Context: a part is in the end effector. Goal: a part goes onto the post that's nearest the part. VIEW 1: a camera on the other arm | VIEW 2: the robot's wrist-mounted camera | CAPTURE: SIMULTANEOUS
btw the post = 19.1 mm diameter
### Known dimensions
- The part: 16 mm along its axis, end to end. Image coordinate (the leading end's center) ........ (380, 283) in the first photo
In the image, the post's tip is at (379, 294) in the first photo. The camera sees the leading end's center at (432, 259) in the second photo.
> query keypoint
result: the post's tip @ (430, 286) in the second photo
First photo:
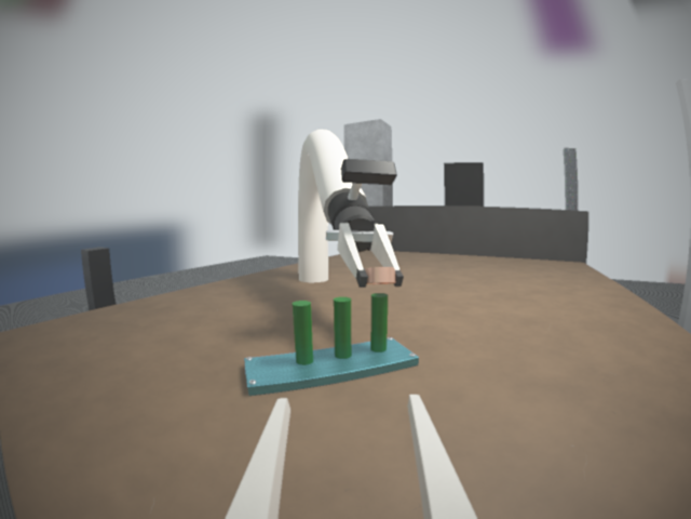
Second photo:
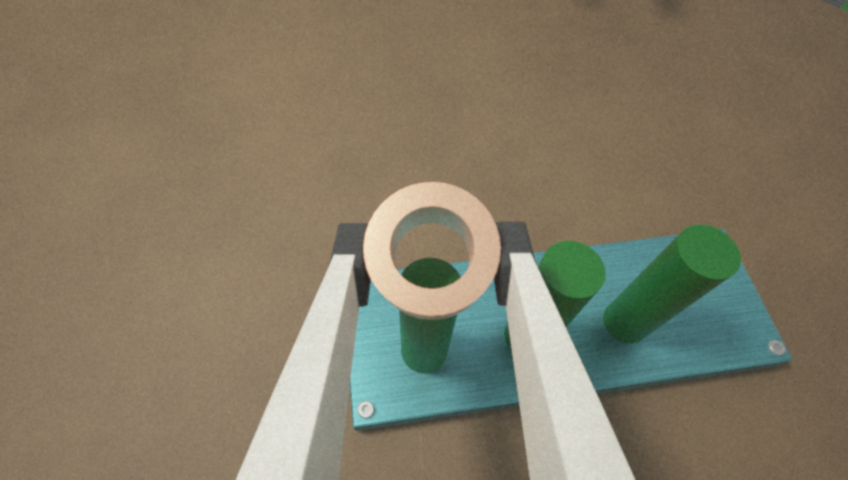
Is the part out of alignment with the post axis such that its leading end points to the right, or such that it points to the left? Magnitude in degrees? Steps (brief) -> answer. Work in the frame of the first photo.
Leading end at (380, 283)
10 mm back along its center line: (380, 274)
If it were straight, that would be at (380, 274)
The difference has a component of 0.4 px to the left
At about 0.93 px/mm, that's 0.4 / 0.93 = 0.4 mm
Its top leans asin(0.4 / 10) = 2° that way, so its leading end points to the right
=> 2 degrees right
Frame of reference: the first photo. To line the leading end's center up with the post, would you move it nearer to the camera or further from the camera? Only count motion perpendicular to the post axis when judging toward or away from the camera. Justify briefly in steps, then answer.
The first photo: leading end at (380, 283), post at (379, 294)
The second photo: leading end at (432, 259), post at (430, 286)
Let g be the gap along the axis, d the offset away from the first photo's camera, and s the offset to the right in the first photo
s ≈ 0.9 mm
In the first photo it looks 12.2 mm out along the axis: 0.97 g + 0.25 d = 12.2
In the second photo it looks 7.4 mm out along the axis: 0.4 g - 0.9 d + 0.2 s = 7.4
Solving: g = 13.1 mm, d = -2.2 mm
=> Further
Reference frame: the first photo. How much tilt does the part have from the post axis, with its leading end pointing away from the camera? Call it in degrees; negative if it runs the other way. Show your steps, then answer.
If it were straight, the part would be seen about 78° from end-on
It's seen about 94° from end-on
Its top leans 94 - 78 = 16° further from the camera, so its leading end points nearer to the camera
=> -16
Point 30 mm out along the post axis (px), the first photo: (379, 267)
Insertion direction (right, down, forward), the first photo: [0.01, 0.99, 0.14]
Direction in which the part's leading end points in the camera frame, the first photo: [0.02, 0.99, -0.14]
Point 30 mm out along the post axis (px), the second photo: (435, 236)
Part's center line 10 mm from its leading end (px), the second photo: (431, 251)
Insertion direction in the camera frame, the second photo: [-0.02, 0.48, 0.88]
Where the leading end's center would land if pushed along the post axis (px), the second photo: (430, 279)
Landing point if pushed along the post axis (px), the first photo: (380, 295)
